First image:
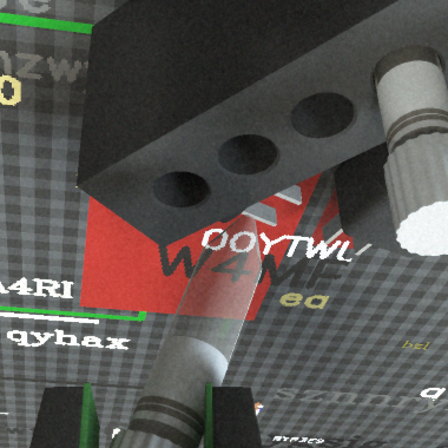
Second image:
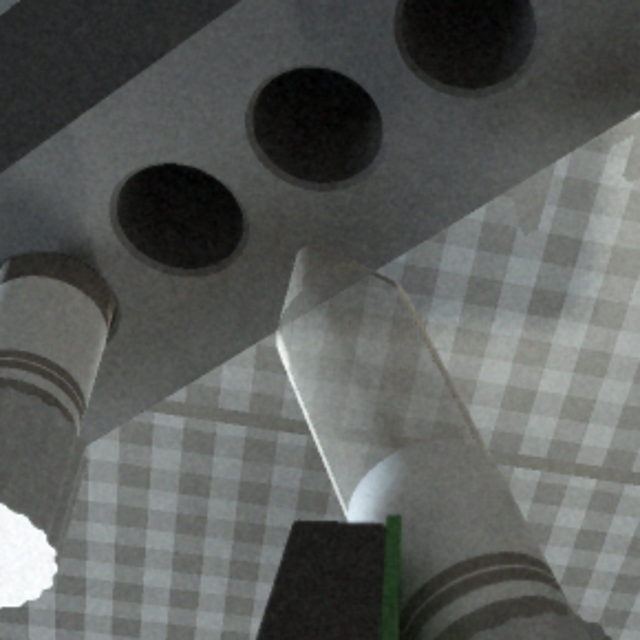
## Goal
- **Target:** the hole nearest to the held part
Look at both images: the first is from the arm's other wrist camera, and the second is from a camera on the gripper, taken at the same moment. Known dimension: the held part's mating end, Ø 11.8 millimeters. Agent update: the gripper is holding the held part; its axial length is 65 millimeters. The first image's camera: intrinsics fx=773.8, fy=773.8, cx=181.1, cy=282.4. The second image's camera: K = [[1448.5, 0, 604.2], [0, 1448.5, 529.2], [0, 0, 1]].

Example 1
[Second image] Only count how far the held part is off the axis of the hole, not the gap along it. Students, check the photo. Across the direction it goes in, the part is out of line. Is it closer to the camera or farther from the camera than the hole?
Farther

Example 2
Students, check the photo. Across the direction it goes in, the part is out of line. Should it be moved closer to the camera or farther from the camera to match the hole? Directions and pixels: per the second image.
Closer
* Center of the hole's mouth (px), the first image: (247, 157)
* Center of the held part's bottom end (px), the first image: (248, 219)
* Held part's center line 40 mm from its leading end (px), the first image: (179, 396)
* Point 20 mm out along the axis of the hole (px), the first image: (252, 233)
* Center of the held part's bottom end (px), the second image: (313, 257)
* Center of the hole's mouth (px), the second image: (317, 130)
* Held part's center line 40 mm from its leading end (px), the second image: (461, 577)
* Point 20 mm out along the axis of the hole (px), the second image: (299, 250)
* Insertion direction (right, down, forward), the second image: [-0.06, -0.71, 0.70]
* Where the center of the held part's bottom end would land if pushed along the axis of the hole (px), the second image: (327, 149)
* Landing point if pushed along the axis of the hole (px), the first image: (243, 150)

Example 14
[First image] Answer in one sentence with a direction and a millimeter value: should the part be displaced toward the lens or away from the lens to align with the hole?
It should be displaced 2 mm away from the lens.

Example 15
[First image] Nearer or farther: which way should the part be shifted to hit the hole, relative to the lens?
Farther
